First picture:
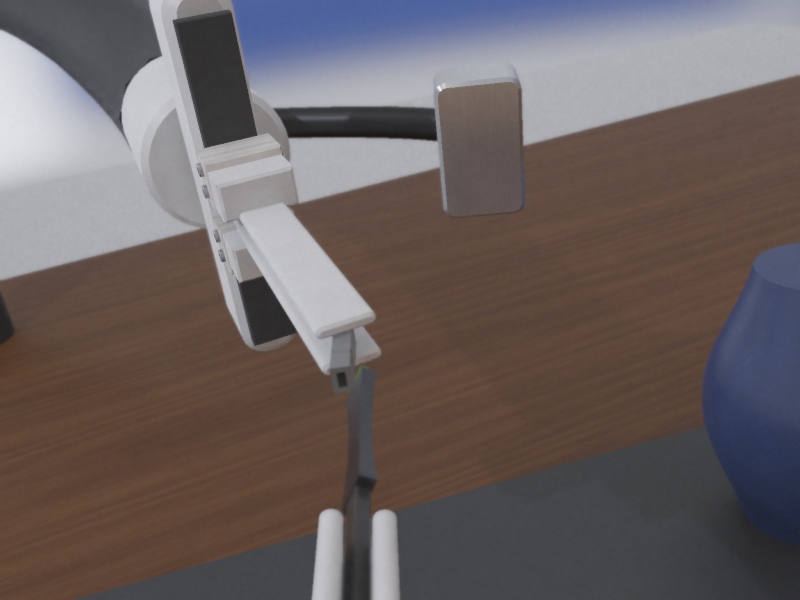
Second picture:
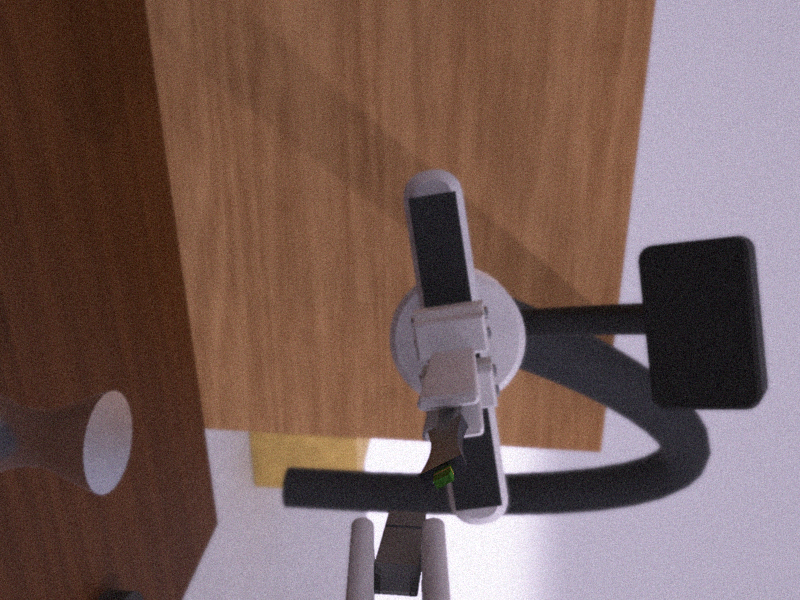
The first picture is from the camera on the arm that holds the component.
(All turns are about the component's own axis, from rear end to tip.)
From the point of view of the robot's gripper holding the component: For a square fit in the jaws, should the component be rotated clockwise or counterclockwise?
Counterclockwise

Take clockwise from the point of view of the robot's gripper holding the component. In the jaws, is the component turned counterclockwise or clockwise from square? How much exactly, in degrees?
19.2 degrees clockwise

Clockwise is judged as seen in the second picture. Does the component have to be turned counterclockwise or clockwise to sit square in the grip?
Clockwise
